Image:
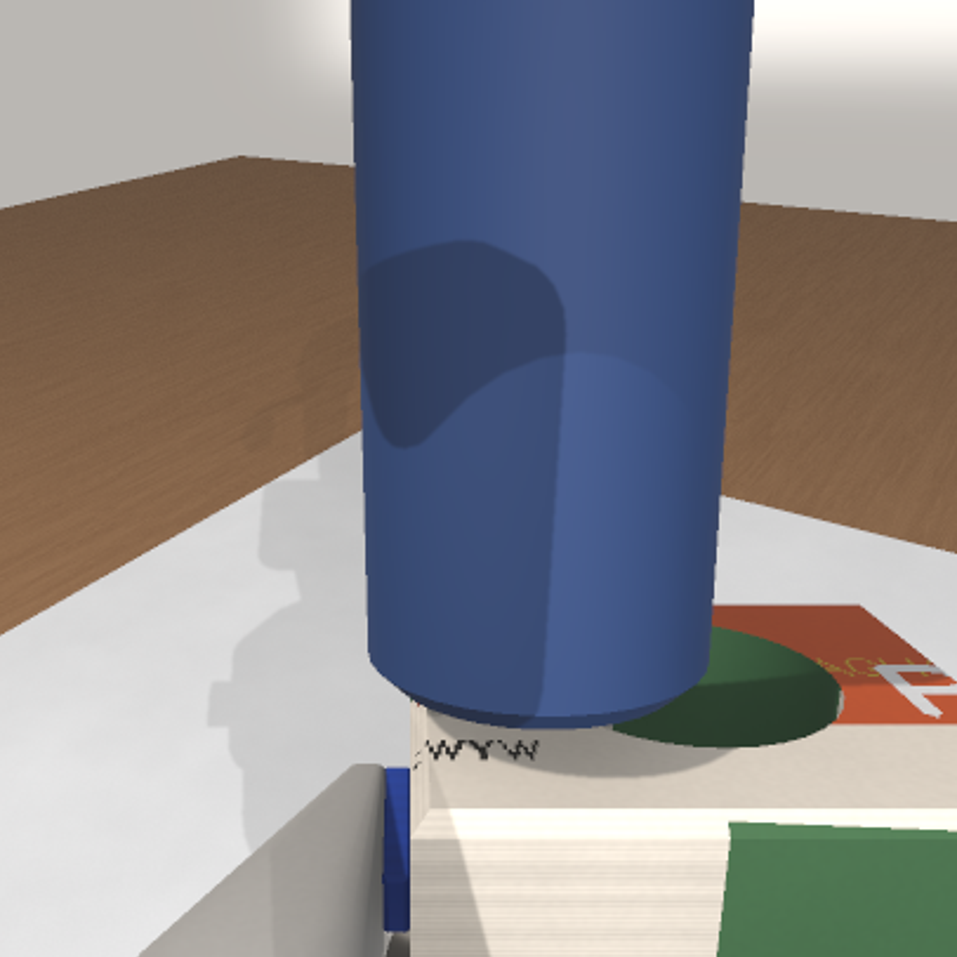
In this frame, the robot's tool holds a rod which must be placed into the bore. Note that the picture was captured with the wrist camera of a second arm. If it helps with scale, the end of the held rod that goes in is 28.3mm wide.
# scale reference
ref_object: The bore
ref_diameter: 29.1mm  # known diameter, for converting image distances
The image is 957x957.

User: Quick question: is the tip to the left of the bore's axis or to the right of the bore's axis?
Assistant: left
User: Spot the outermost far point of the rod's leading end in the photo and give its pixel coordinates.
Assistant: (547, 624)
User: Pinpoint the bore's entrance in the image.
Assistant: (681, 674)
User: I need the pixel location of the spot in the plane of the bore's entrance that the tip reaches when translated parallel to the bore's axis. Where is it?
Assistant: (532, 722)
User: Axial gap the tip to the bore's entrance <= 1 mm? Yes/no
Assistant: no
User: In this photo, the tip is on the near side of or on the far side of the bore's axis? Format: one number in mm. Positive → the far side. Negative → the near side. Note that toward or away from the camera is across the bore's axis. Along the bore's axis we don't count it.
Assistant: -13.1
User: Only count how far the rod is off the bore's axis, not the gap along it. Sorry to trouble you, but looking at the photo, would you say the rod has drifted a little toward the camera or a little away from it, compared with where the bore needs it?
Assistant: toward
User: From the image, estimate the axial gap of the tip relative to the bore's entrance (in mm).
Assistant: 5.0 mm
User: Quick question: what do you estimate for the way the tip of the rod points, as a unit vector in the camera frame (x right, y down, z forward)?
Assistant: [0.02, 0.96, 0.26]
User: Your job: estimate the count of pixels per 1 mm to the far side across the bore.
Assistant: 4.2
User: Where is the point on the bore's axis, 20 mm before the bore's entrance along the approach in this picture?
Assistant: (700, 471)
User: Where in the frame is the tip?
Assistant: (534, 669)
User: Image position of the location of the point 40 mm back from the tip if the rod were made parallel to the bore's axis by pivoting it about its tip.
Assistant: (556, 164)
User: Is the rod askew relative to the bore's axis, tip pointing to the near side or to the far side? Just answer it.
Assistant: near side
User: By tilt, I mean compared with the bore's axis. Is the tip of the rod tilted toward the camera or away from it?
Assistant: toward
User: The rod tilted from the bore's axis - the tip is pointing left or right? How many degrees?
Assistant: right, 1°
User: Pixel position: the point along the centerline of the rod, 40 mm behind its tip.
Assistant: (544, 167)
